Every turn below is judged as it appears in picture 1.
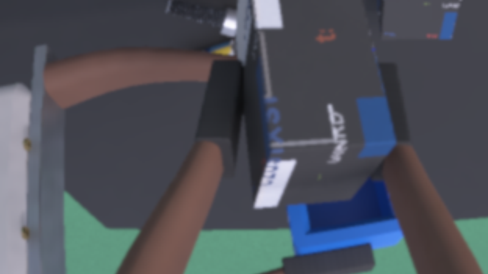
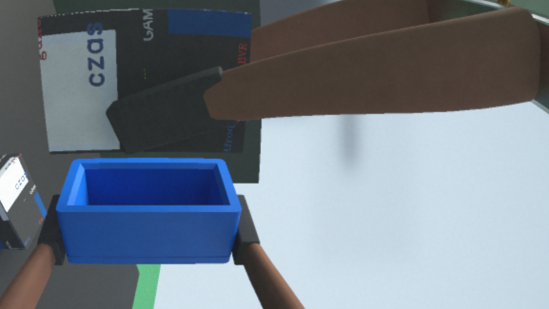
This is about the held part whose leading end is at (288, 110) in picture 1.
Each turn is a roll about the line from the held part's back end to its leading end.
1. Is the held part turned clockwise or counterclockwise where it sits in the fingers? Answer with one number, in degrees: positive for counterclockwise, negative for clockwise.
9

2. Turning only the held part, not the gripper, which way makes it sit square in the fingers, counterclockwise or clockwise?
clockwise
